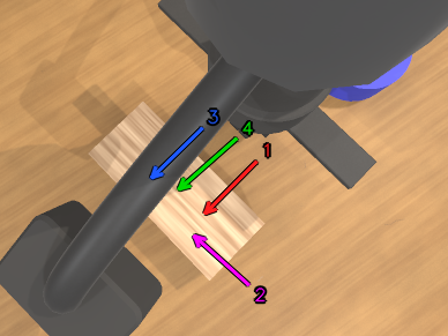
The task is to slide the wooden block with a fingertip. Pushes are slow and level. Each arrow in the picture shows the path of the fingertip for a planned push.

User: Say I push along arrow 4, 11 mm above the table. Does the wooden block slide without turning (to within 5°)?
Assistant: Yes.
